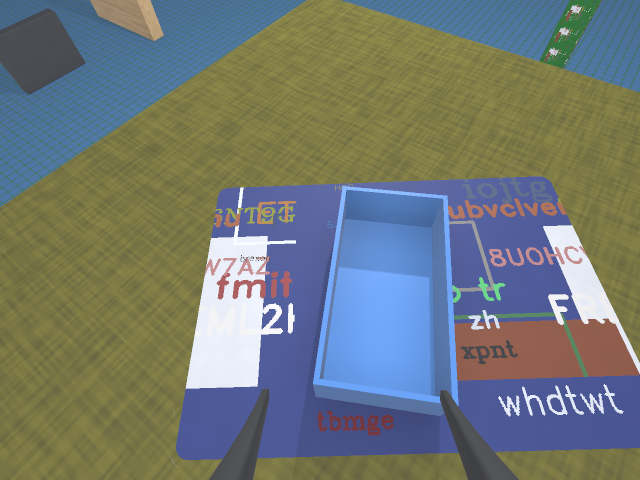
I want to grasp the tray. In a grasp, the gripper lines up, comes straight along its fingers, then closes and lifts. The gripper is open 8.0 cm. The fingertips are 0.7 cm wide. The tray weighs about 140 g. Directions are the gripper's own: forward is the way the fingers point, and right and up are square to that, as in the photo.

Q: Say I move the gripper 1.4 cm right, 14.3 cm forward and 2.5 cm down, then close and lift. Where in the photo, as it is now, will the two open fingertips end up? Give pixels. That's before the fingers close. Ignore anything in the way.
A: (313, 302) and (406, 302)

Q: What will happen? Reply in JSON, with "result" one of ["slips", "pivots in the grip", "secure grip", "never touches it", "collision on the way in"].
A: {"result": "secure grip"}

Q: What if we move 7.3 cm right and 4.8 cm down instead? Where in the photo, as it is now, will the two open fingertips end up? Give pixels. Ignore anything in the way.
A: (418, 473) and (580, 476)

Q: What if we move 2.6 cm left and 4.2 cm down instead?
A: (222, 461) and (380, 463)

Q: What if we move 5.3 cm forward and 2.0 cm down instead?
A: (284, 361) and (412, 362)

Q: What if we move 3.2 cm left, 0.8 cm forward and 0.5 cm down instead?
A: (207, 390) and (368, 391)
